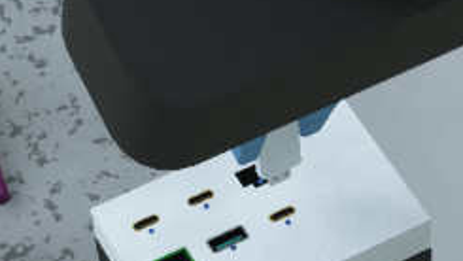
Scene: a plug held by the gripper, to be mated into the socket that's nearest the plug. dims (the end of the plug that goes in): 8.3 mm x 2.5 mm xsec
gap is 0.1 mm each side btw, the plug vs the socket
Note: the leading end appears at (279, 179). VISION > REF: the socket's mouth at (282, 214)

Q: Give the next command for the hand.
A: It's lined up and straight, so guide it straight in.
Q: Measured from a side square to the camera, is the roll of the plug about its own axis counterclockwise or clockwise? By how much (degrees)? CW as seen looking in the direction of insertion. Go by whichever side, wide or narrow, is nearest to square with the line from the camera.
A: counterclockwise, 25°
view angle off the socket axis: 36°
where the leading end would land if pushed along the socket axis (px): (282, 214)
